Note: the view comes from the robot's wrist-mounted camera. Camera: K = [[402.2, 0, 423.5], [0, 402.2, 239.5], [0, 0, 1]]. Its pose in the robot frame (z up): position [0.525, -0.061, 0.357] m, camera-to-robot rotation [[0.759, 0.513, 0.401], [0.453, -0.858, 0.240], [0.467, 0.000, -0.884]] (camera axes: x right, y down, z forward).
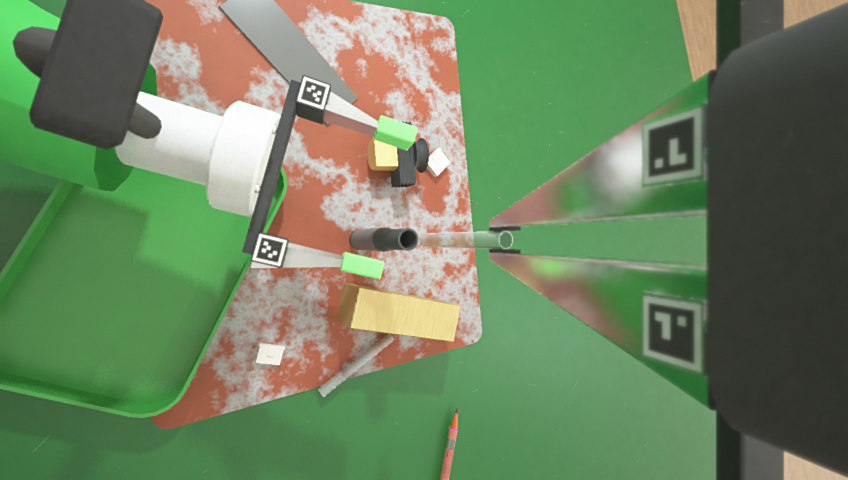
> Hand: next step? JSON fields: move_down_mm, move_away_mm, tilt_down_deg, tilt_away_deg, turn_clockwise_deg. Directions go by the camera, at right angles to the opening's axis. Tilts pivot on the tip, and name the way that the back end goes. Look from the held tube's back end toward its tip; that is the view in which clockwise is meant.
{"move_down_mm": -0.4, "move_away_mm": 0.8, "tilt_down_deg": 0, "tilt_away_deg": 0, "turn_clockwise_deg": 0}
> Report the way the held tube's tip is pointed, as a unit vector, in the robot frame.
[0.00, 0.00, -1.00]
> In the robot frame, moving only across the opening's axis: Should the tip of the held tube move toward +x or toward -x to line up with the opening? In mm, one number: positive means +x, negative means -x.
0
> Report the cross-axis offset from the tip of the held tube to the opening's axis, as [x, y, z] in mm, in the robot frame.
[0.5, 0.7, 0.0]
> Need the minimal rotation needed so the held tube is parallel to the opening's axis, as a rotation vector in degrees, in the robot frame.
[0, 0, 0]
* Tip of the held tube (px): (425, 240)
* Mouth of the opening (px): (408, 239)
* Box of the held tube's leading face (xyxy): [419, 233, 431, 246]
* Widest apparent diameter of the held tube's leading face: 13 px
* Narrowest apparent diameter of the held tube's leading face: 12 px
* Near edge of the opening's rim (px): (399, 239)
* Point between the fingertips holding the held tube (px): (494, 239)
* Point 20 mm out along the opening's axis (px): (421, 239)
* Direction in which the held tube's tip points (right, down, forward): [-0.47, 0.00, 0.88]
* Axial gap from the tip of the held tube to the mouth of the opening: 26 mm
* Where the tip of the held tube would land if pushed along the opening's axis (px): (407, 240)
